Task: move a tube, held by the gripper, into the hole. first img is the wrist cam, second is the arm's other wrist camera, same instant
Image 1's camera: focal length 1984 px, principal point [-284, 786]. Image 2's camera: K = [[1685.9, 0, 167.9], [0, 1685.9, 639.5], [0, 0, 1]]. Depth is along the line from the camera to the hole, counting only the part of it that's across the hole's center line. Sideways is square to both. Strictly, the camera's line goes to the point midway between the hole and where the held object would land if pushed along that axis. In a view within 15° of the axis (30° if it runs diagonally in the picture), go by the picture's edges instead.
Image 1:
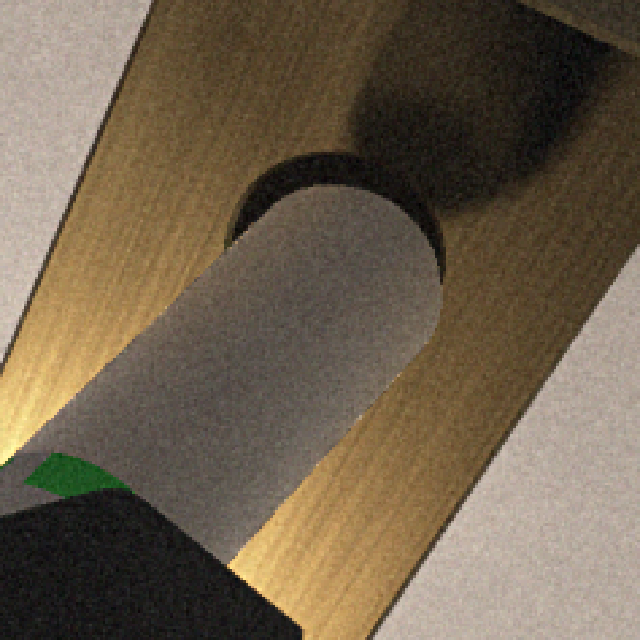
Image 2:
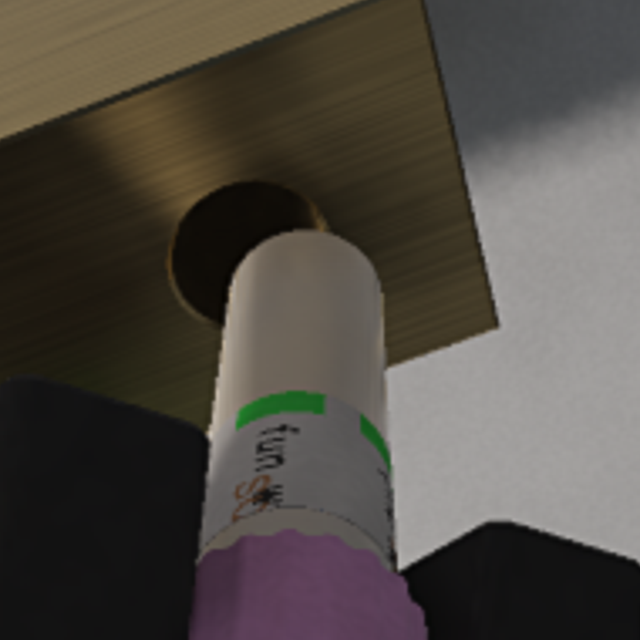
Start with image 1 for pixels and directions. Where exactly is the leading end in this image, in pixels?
[351, 273]
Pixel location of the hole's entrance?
[331, 258]
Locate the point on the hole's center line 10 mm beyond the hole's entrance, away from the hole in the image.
[280, 336]
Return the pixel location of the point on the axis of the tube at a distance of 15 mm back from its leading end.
[207, 421]
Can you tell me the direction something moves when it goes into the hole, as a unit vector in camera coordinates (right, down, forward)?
[0.47, -0.59, 0.66]
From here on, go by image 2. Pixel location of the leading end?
[305, 298]
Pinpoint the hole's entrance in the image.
[249, 258]
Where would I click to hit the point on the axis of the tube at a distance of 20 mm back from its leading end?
[300, 424]
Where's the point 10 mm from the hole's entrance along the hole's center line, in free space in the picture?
[274, 322]
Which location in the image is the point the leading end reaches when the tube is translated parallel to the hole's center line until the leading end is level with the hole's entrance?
[290, 262]
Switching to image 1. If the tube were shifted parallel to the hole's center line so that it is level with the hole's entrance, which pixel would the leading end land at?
[378, 228]
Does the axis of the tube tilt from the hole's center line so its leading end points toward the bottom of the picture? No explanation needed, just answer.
No
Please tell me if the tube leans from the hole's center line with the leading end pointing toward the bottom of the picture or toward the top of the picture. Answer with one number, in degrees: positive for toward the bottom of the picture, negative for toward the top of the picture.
-8
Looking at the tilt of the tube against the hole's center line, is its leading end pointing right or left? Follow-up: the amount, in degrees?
11 degrees right
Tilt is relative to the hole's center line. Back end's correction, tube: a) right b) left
a
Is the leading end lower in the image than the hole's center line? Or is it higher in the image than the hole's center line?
Higher
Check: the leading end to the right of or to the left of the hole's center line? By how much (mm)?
2.1 mm right
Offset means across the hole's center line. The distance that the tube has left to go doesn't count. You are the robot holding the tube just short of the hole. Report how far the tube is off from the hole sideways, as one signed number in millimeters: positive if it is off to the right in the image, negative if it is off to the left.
+2.1 mm
